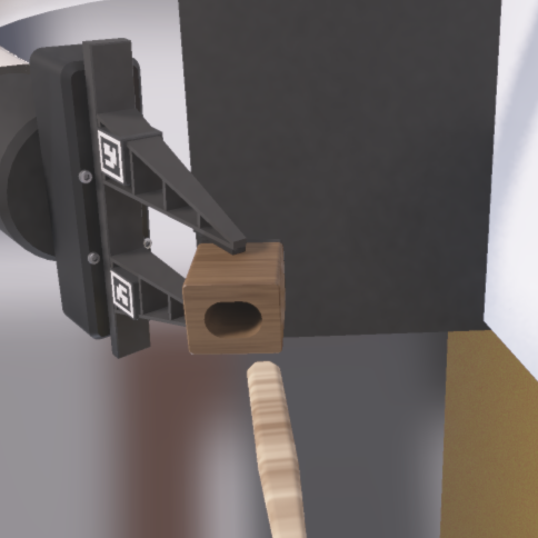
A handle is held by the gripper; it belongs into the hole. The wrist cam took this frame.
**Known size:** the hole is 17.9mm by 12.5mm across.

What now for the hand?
Tilt the handle's back end 7.3° left, pivoting on its leading end. Move the handle 11.0 mm left and 9.4 mm closer to the camera. Then push it straight in.

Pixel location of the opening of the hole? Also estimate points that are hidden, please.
(233, 320)

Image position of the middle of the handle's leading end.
(262, 365)

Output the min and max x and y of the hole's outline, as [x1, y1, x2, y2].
[204, 301, 262, 338]

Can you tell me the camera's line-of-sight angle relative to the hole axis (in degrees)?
26.1

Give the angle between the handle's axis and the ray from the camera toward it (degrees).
29.8

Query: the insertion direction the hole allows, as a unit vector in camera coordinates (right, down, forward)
[-0.03, -0.47, 0.88]

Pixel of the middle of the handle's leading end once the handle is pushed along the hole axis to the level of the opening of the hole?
(264, 351)

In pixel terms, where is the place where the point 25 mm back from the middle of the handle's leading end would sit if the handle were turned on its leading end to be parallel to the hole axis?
(258, 409)
